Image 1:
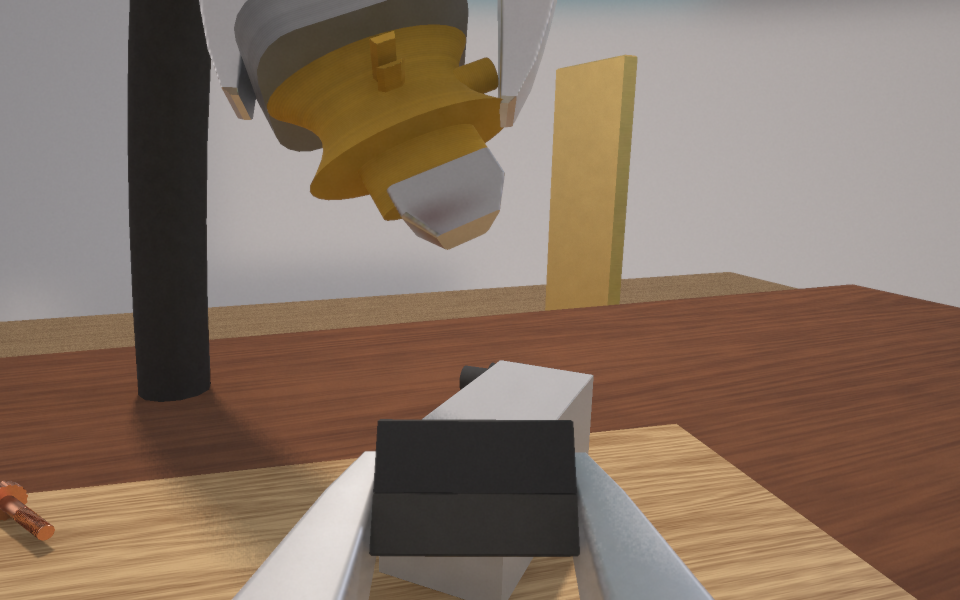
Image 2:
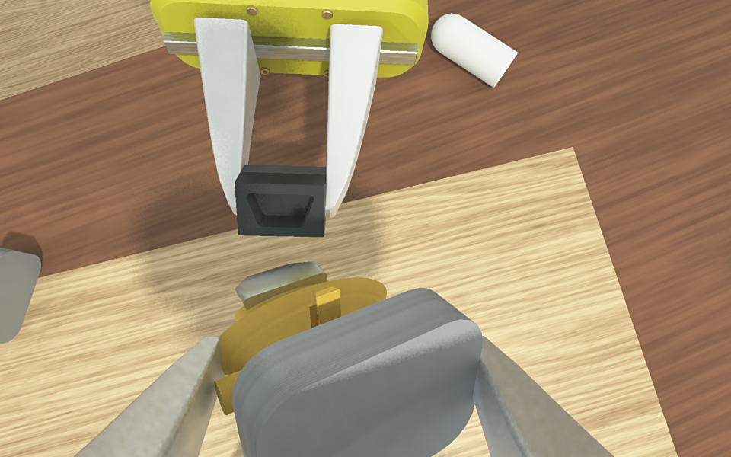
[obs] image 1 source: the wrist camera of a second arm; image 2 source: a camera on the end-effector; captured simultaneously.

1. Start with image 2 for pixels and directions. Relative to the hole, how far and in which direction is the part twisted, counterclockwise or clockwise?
It's twisted 5° counterclockwise.
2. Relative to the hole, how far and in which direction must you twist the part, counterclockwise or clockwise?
Twist it 5° clockwise.
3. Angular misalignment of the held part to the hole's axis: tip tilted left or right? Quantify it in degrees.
28° left
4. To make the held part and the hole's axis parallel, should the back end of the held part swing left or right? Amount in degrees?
28° left
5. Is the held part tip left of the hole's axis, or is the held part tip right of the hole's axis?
Right
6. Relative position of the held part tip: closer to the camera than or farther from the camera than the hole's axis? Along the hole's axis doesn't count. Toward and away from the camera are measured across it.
Farther
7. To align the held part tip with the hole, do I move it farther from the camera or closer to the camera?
Closer
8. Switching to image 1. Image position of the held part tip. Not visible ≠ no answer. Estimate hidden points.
(468, 232)
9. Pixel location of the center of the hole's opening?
(475, 431)
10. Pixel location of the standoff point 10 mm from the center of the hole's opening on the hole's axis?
(475, 383)
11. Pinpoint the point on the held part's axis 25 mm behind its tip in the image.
(420, 155)
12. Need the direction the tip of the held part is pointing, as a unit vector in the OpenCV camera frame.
[0.48, 0.81, -0.32]
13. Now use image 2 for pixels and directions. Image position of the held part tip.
(270, 281)
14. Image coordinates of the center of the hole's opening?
(280, 211)
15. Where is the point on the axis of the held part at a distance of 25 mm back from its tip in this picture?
(301, 321)
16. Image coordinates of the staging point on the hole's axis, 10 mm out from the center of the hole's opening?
(277, 221)
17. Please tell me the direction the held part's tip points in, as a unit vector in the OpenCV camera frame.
[-0.52, -0.39, 0.76]
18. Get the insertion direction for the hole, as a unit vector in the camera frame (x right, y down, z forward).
[-0.04, -0.44, 0.90]
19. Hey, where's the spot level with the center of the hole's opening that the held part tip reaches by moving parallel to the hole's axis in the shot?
(285, 220)
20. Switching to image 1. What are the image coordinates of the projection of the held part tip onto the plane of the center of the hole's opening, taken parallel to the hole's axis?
(465, 435)
